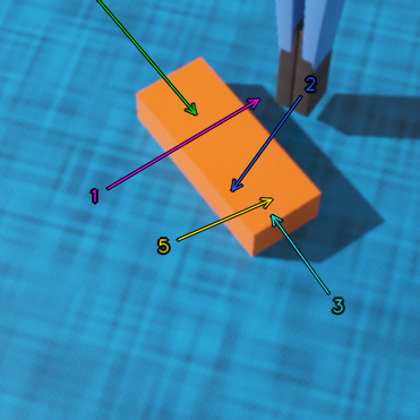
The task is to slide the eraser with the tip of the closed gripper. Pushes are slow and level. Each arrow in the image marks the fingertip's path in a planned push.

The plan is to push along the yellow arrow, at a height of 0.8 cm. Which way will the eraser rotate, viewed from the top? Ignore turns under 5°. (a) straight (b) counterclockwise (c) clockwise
b
